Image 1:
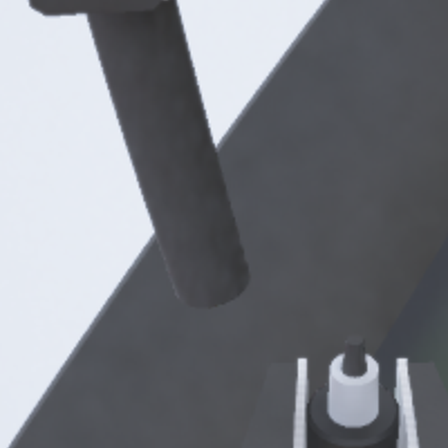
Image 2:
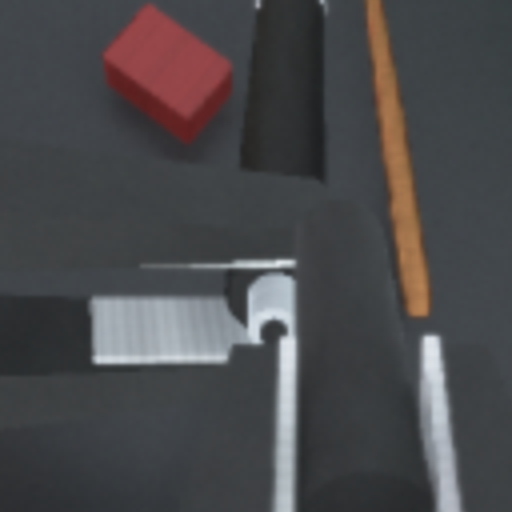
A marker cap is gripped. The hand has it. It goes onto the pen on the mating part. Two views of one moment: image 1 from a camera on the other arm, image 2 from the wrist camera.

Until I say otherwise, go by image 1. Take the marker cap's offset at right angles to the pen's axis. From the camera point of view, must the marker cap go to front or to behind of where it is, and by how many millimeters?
To front, 8 mm
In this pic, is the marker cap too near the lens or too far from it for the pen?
Too far
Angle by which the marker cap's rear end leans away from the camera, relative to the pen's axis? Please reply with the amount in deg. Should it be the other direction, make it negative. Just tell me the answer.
1
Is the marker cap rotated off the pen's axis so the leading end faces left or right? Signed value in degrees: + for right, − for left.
10
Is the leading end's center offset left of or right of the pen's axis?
left
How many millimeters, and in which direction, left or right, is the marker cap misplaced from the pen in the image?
17 mm, left
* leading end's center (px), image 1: [213, 284]
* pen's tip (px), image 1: [355, 339]
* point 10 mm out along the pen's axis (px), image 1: [356, 275]
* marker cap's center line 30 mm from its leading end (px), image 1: [148, 67]
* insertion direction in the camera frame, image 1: [0.00, 0.86, 0.51]
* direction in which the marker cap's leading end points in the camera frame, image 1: [0.17, 0.85, 0.49]
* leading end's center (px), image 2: [339, 241]
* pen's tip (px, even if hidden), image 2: [272, 354]
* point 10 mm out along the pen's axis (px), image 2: [270, 406]
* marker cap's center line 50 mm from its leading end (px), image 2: [362, 478]
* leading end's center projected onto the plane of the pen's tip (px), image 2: [338, 225]
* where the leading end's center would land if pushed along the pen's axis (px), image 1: [216, 306]
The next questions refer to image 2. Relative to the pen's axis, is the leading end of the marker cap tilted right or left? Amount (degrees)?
left, 1 degree
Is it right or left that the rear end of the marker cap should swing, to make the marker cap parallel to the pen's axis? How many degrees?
left, 1 degree
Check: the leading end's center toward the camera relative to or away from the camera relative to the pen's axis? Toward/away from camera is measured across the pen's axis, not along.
toward
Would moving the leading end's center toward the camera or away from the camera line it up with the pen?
away
